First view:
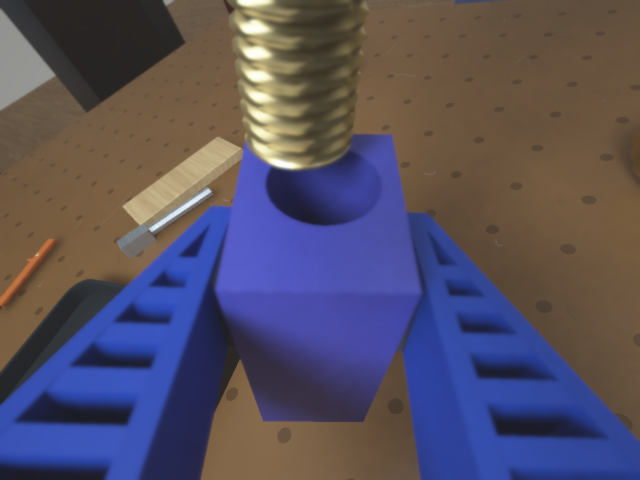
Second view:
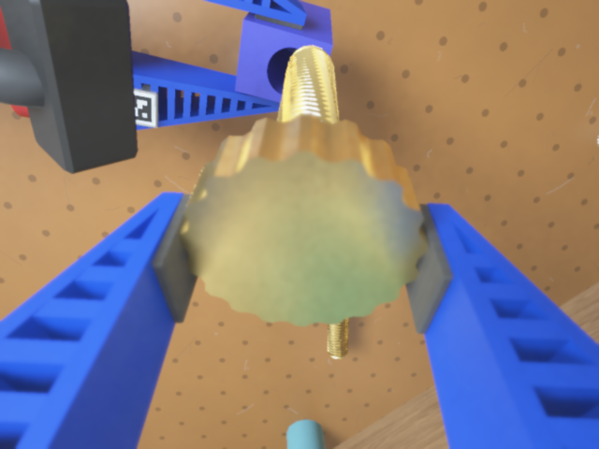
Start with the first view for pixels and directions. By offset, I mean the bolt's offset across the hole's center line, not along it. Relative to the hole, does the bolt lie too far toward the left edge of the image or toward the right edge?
It lies too far toward the left edge.

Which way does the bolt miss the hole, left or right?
left

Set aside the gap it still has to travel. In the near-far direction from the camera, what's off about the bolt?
It's too far from the camera.

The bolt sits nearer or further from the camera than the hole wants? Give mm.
Further, 8.0 mm.

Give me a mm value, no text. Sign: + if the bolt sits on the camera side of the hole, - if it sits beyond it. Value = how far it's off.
-8.0
